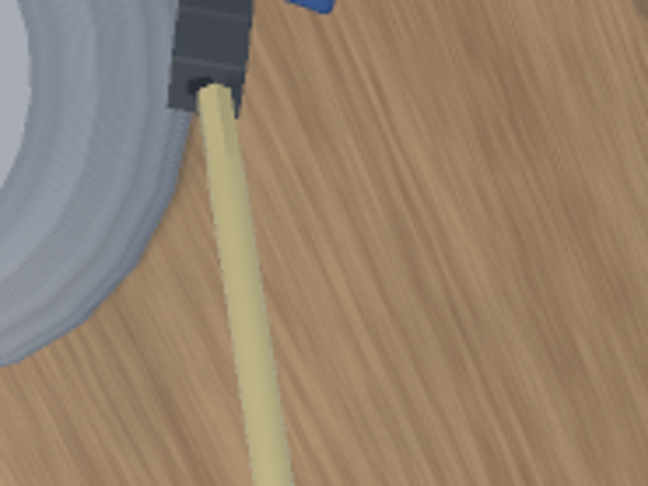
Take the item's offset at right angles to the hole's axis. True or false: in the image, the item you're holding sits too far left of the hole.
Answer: False
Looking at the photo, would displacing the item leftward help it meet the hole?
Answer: Yes
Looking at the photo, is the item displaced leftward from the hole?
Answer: No
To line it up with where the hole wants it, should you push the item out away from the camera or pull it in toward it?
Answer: Push out
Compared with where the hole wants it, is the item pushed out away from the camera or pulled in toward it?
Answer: Pulled in
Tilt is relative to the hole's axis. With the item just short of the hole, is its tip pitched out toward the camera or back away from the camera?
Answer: Back away from the camera
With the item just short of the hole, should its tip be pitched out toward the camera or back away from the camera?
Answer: Out toward the camera
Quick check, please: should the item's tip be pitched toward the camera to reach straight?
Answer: Yes
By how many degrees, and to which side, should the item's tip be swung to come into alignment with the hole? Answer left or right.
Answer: 13 degrees, right
